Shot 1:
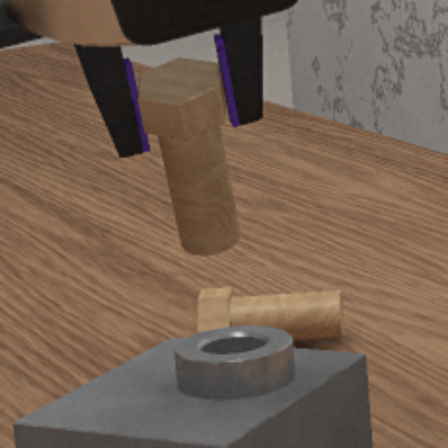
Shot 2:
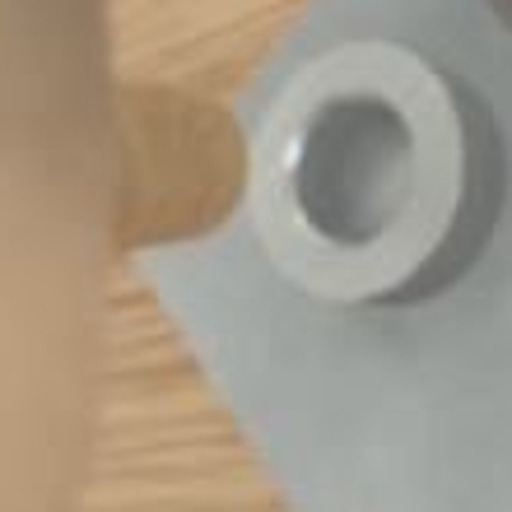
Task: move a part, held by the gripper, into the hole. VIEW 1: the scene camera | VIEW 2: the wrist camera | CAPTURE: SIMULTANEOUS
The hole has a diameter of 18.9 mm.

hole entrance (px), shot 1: [233, 342]
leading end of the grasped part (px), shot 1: [210, 237]
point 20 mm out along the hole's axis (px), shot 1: [227, 275]
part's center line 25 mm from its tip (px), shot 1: [195, 165]
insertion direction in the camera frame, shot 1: [0.07, 0.99, 0.15]
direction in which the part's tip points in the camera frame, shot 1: [0.11, 0.86, 0.50]
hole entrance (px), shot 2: [346, 169]
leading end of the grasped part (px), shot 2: [173, 162]
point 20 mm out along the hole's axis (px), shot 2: [246, 144]
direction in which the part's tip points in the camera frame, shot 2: [0.35, 0.00, 0.94]
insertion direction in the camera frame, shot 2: [0.63, 0.16, 0.76]
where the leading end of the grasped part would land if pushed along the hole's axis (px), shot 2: [346, 200]
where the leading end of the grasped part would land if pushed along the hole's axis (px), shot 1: [219, 345]
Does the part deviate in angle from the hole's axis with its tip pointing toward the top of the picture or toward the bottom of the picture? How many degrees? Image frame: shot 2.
5 degrees up
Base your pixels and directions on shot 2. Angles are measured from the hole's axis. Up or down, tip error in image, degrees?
Up 5°
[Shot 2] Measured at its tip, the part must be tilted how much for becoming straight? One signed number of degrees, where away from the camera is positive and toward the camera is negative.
-21°
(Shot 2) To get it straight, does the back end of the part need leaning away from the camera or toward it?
Away from the camera
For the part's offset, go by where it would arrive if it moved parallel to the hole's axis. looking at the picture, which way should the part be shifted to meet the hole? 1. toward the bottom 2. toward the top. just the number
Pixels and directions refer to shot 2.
2
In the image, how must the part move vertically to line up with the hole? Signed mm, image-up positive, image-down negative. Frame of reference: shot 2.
+3.9 mm
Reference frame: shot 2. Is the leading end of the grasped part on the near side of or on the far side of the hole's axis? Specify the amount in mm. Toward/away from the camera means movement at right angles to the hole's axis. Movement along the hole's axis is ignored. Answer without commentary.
1.1 mm to the near side
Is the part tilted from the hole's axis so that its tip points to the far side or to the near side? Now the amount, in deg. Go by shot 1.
21 degrees to the far side
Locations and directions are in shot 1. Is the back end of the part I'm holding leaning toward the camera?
Yes.
